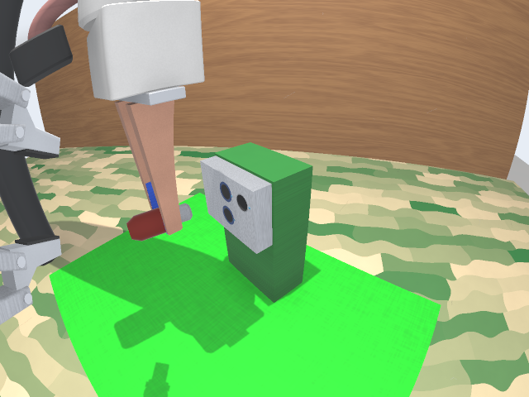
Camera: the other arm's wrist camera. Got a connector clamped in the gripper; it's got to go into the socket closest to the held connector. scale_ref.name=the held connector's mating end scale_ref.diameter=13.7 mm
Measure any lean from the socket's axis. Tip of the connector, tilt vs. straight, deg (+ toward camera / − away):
6°
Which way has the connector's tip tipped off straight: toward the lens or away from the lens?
Toward the lens, by 6°.
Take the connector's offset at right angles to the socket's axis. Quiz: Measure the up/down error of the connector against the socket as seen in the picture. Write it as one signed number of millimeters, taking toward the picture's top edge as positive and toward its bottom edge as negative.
-3.1 mm
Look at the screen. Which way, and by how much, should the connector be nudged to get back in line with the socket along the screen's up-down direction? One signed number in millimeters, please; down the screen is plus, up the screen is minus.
-3.1 mm
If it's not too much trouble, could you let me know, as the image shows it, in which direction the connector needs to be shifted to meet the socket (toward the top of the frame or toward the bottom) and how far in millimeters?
Toward the top of the frame, 3.1 mm
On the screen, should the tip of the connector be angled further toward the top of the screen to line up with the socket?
Yes
